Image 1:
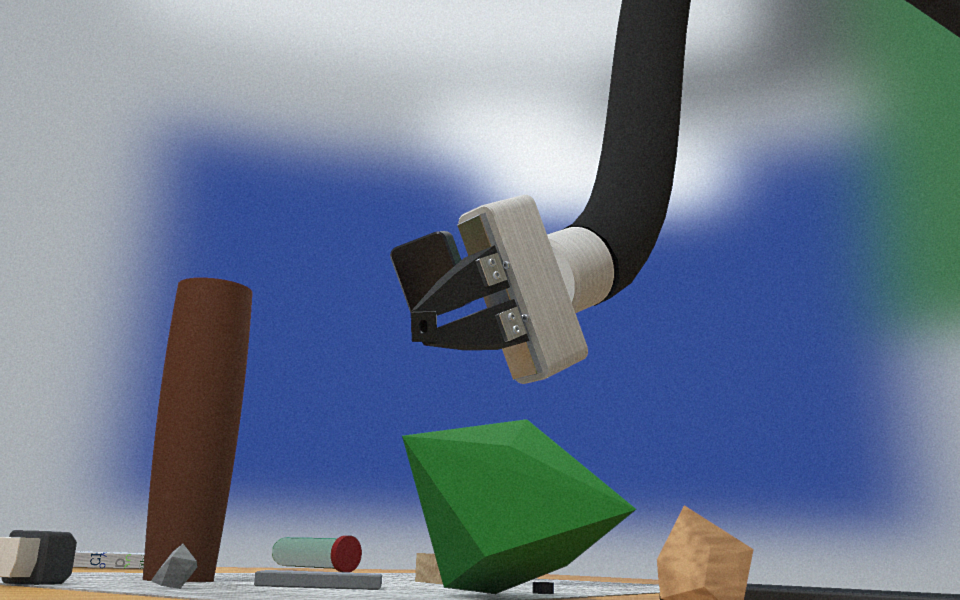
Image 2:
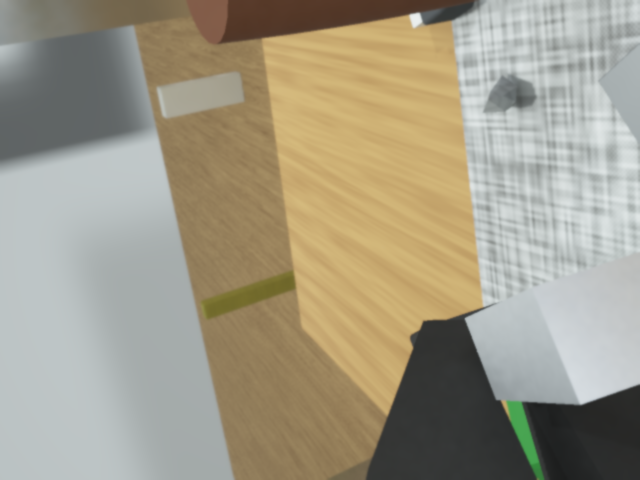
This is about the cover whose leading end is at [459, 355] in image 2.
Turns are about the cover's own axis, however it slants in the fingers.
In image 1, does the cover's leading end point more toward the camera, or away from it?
toward

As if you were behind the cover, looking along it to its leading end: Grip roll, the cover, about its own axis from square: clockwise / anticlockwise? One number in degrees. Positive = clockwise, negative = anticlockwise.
-18
